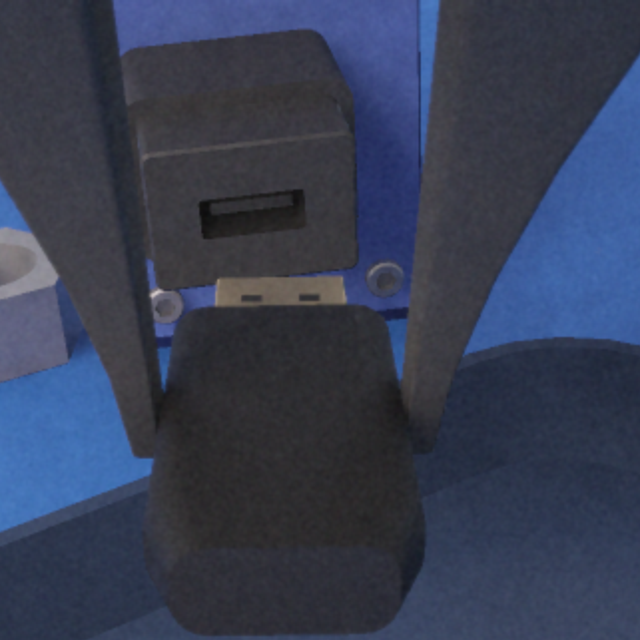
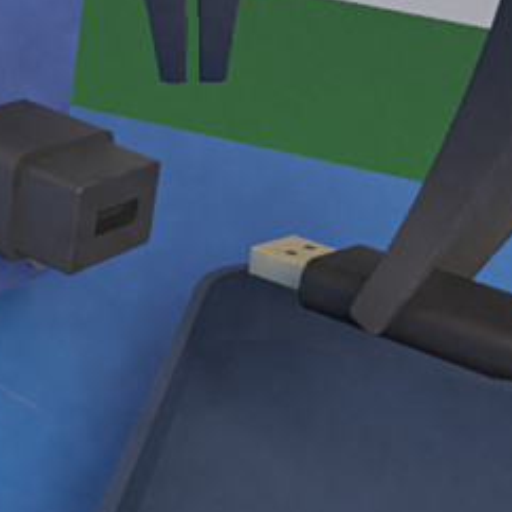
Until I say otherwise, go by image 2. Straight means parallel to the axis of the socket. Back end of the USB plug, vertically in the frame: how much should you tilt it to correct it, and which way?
2°, down
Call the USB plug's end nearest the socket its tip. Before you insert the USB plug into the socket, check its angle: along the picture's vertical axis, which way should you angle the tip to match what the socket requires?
Up
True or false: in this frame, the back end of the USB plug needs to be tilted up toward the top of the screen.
False
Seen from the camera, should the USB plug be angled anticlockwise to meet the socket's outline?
Yes
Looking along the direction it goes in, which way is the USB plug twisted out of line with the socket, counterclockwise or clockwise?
It's twisted 4° clockwise out of line.
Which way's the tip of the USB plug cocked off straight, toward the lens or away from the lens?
Away
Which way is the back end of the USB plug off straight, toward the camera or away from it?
Toward the camera, by 8°.
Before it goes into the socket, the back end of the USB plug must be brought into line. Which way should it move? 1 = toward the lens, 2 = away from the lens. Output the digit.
2
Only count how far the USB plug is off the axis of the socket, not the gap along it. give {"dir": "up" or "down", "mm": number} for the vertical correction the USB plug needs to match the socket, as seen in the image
{"dir": "down", "mm": 4}
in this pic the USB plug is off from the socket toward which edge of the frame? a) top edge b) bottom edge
a
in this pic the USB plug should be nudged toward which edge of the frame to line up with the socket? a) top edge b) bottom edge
b
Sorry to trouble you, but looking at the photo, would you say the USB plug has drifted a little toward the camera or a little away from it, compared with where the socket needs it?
toward
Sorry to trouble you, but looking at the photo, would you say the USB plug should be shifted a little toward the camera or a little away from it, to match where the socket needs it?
away
